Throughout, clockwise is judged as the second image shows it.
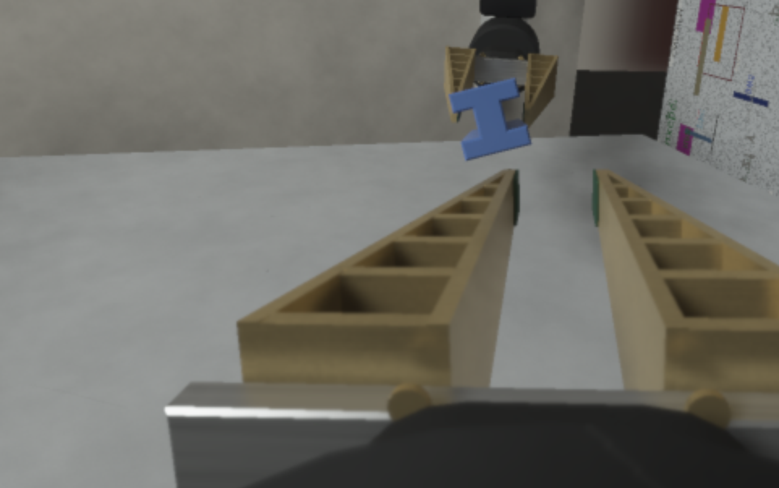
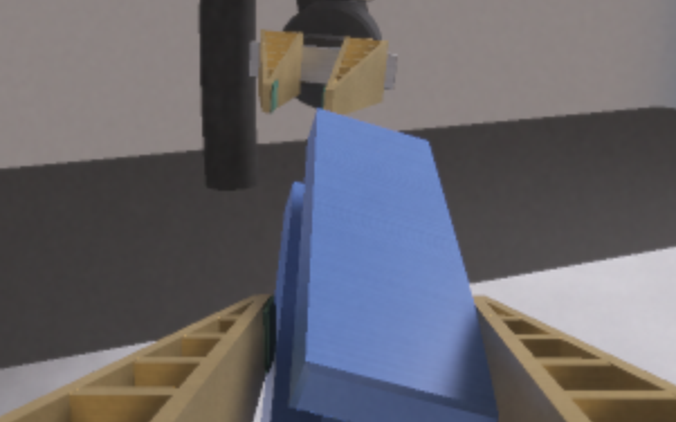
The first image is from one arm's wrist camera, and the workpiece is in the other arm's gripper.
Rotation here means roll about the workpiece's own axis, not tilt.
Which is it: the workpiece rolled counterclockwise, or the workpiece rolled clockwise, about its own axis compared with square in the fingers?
Clockwise
